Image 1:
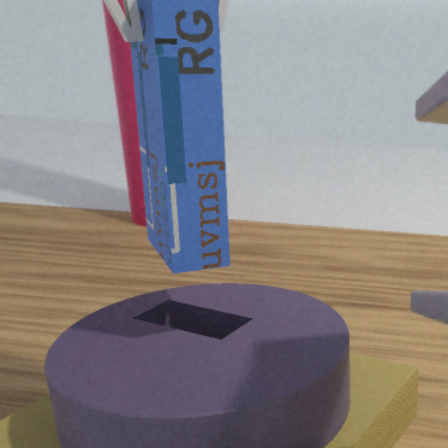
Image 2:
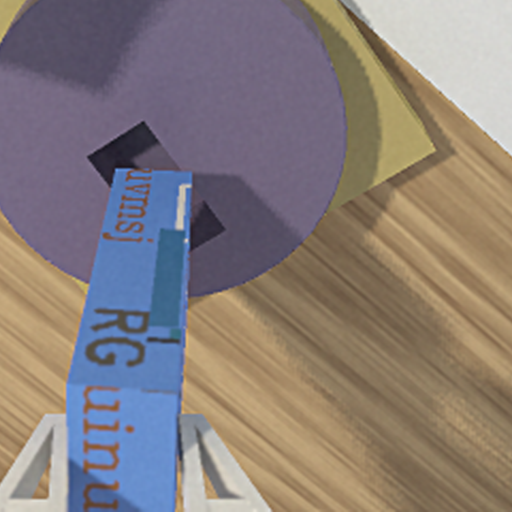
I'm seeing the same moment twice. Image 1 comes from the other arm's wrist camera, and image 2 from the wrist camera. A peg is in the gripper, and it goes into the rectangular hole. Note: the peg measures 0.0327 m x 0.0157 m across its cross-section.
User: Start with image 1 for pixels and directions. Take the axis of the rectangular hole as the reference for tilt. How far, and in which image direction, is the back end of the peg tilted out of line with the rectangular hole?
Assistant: 2° to the right
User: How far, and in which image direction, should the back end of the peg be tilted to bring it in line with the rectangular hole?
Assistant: 2° to the left
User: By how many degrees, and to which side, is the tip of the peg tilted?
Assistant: 2° to the left
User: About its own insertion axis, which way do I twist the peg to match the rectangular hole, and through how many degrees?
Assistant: Counterclockwise, through 36 degrees.
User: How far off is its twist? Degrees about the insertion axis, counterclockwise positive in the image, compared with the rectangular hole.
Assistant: -36
